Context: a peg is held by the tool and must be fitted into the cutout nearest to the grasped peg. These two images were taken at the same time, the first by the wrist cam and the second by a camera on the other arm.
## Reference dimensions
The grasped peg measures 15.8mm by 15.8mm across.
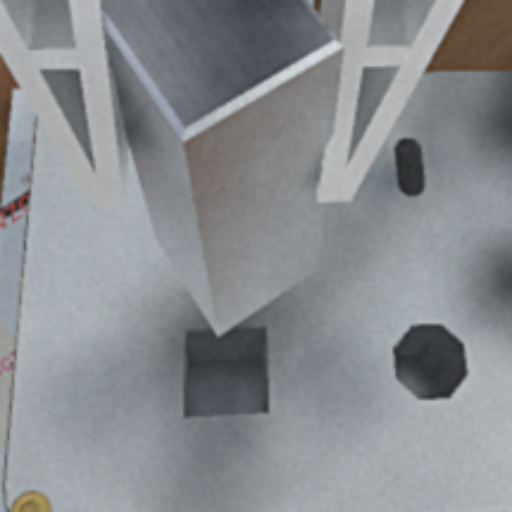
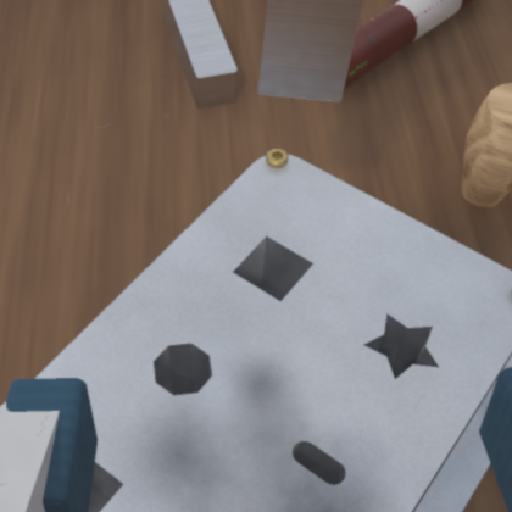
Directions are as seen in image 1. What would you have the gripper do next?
Swing the peg's top 3 degrees right, pivoting on its leading end. Turn it 32 degrees clockwise, as seen from its top. Move the peg 1 mm left and 2 mm down in the image. Then slide it straight in.

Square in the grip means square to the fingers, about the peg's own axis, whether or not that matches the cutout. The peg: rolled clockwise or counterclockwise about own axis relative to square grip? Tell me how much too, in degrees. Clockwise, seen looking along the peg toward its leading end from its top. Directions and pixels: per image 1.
32 degrees counterclockwise
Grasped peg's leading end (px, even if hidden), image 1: (236, 256)
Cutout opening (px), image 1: (226, 371)
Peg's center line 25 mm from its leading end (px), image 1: (230, 188)
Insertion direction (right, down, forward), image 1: [-0.11, 0.50, 0.86]
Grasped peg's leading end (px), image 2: (300, 74)
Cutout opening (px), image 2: (273, 267)
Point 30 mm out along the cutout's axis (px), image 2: (282, 193)
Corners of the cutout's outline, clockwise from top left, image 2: (266, 235), (313, 263), (280, 301), (232, 272)
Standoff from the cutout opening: 66 mm
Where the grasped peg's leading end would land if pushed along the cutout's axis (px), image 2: (275, 272)
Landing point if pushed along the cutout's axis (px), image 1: (230, 363)
